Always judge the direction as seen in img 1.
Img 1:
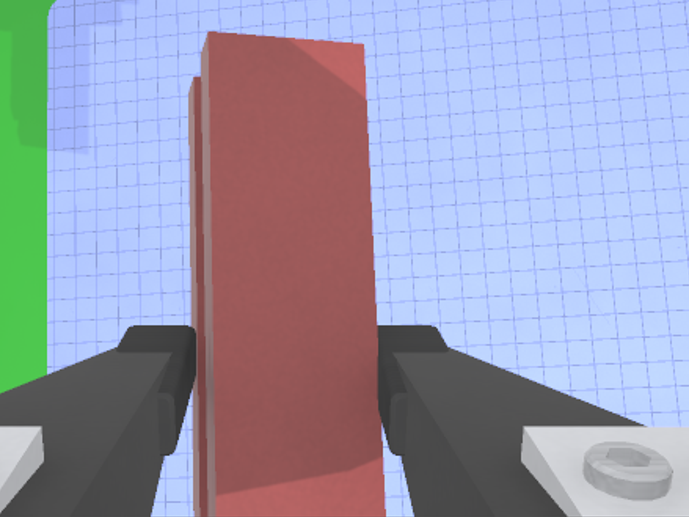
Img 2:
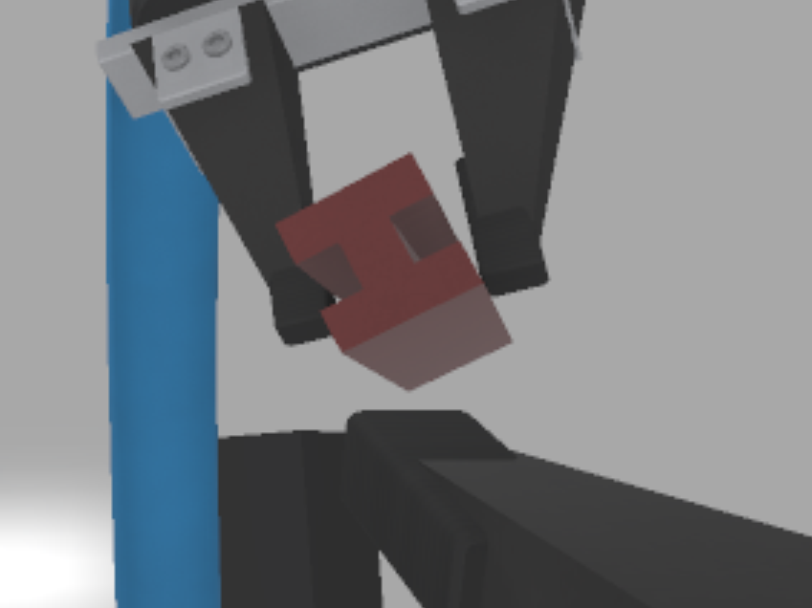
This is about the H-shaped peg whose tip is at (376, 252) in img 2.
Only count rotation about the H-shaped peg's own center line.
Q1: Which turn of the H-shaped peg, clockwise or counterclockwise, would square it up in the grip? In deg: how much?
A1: counterclockwise, 13°
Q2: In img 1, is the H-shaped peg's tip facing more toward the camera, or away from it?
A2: away
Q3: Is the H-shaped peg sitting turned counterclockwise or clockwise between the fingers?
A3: clockwise
